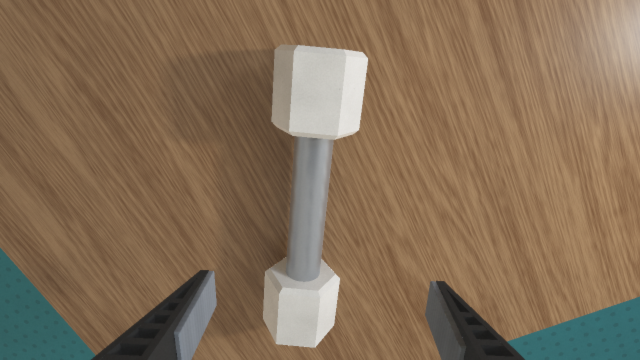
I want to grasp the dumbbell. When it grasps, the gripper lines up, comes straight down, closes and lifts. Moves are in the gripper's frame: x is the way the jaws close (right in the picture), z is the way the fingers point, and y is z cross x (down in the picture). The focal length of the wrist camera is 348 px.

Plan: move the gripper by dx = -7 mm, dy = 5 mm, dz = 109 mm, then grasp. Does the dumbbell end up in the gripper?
Yes.
